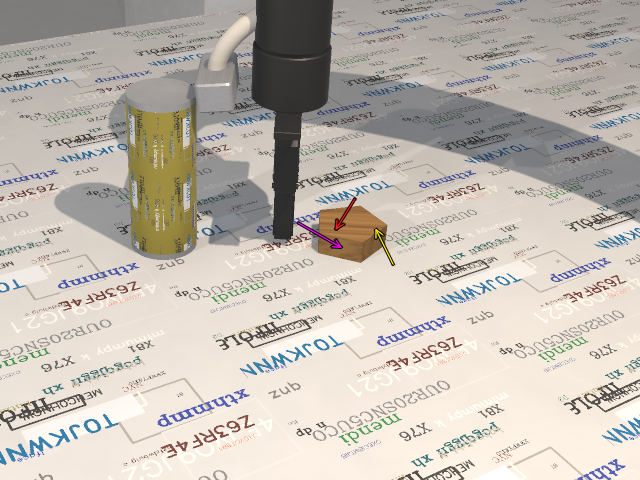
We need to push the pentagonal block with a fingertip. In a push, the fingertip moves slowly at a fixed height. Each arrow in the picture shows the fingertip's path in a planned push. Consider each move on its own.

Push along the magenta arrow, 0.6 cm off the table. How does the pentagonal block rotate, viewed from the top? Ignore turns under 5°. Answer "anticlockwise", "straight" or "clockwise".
anticlockwise

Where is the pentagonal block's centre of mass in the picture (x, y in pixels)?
[349, 232]

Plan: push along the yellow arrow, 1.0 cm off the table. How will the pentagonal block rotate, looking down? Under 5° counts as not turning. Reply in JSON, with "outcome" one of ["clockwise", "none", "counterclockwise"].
{"outcome": "counterclockwise"}
